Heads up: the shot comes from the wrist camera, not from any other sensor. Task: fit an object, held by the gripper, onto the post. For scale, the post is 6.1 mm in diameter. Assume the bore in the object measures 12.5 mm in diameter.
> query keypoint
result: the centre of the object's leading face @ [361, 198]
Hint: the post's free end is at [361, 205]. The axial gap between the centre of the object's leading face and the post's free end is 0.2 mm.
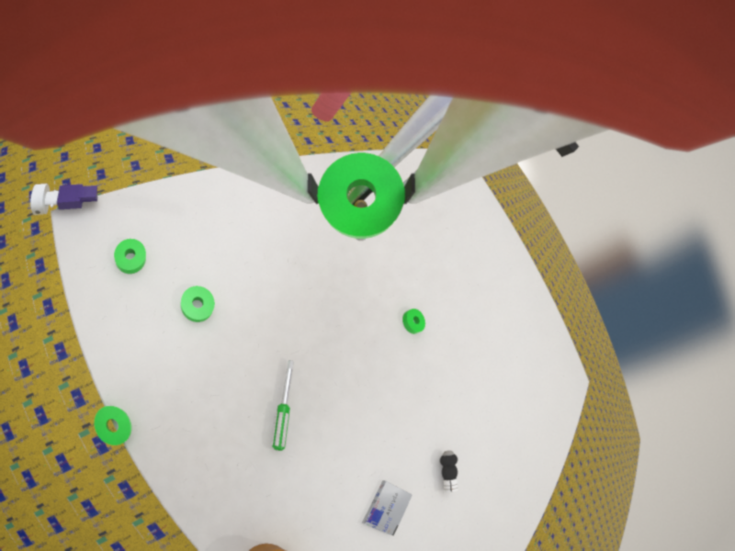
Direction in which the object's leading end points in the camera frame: [-0.02, -0.03, 1.00]
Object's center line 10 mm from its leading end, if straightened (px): [361, 193]
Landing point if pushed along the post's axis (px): [361, 198]

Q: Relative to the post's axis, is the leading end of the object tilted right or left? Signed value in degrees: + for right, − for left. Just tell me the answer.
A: -0.2

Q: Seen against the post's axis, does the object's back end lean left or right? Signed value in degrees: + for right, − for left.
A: +0.2

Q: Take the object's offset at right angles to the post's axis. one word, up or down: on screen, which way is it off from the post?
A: up
